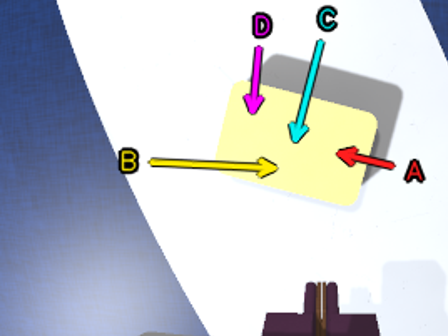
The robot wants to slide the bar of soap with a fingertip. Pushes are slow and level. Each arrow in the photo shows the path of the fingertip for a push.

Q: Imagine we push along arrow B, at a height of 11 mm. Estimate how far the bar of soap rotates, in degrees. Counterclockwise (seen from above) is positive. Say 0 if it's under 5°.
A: 14
